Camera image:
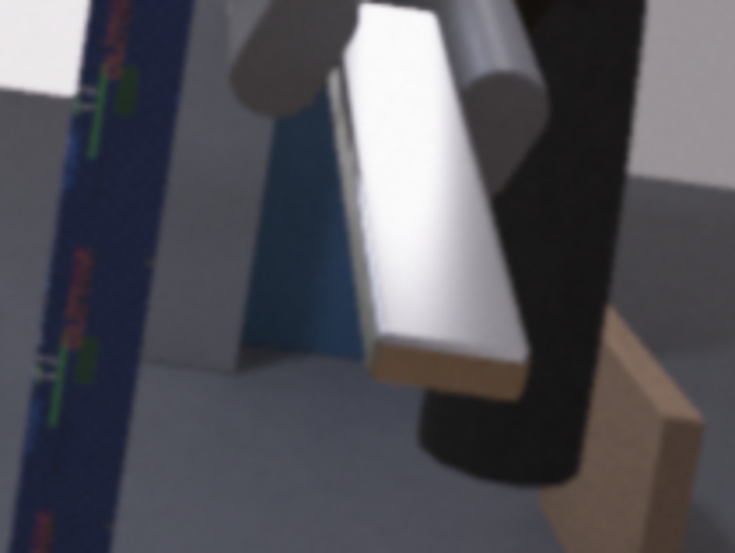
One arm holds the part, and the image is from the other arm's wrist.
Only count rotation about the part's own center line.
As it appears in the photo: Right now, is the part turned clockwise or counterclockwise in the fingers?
counterclockwise
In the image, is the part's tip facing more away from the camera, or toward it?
toward
